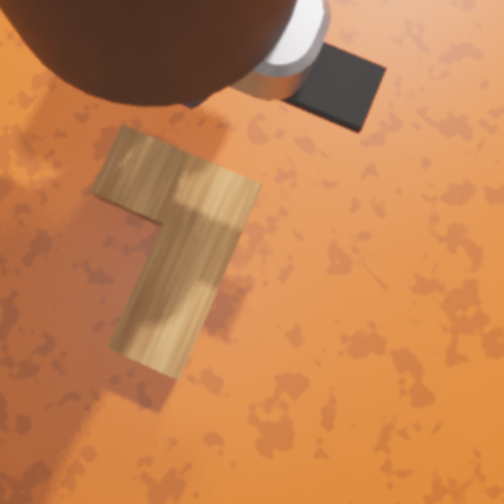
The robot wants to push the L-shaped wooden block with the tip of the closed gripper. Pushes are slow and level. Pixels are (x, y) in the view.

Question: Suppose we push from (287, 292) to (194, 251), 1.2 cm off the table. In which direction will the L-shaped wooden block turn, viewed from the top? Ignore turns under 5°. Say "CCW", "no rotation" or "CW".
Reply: no rotation
